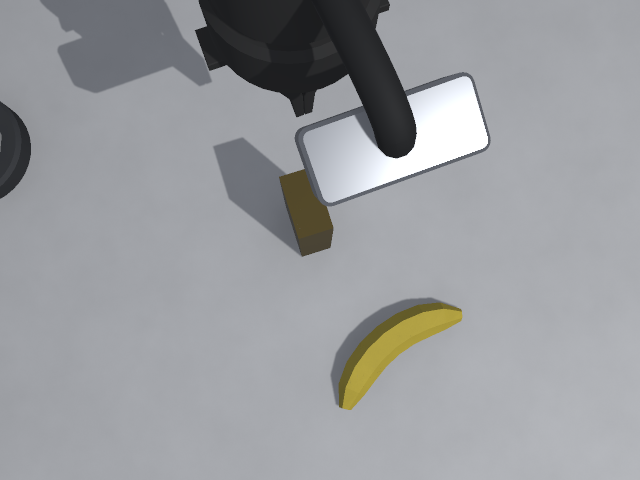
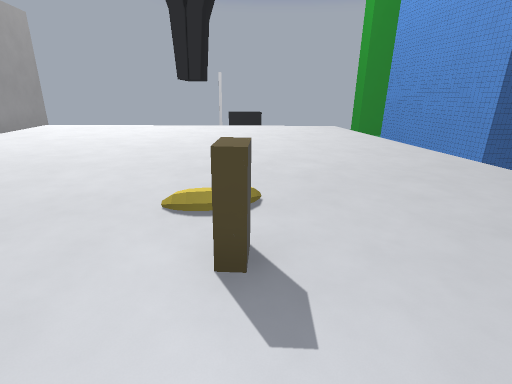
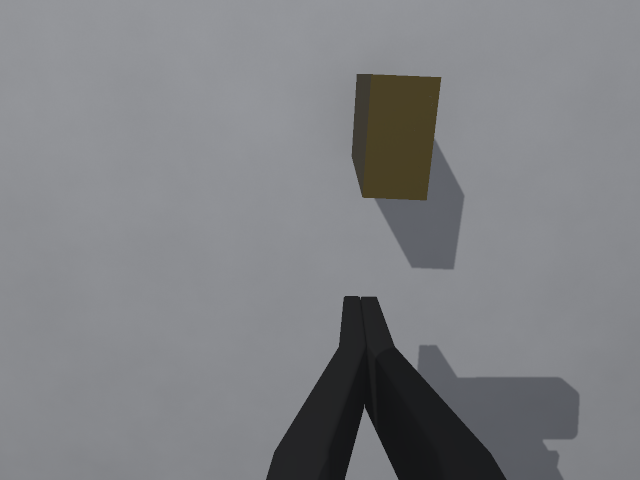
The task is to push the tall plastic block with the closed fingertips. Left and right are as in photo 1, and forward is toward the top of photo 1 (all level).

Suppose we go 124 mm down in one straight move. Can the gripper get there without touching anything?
Yes.
